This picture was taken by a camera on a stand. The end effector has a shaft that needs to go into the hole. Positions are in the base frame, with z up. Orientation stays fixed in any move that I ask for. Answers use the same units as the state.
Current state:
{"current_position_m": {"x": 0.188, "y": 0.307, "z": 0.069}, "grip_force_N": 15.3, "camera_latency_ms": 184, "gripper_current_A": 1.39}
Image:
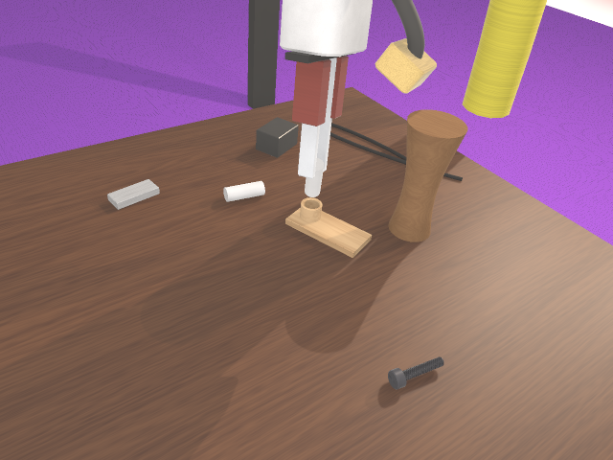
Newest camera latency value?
184 ms
